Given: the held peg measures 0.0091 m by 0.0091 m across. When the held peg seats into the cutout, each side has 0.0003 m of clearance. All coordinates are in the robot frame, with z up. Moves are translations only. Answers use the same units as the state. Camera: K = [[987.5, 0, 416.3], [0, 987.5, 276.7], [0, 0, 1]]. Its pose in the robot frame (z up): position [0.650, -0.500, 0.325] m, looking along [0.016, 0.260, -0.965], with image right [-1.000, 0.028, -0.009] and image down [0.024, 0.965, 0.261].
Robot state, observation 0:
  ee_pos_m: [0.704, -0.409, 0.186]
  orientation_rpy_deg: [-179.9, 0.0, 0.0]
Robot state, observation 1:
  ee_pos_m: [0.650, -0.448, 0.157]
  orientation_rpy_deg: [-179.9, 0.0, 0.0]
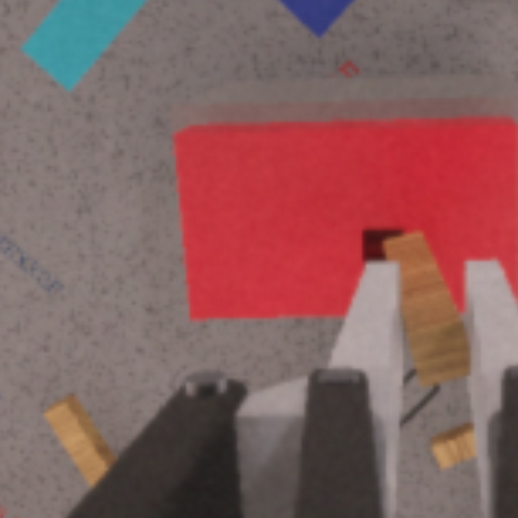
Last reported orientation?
[-179.9, 0.0, 0.0]

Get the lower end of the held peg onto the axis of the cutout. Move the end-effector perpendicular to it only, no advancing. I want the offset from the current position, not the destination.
[0.005, -0.001, 0.000]

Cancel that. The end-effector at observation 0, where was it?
[0.704, -0.409, 0.186]
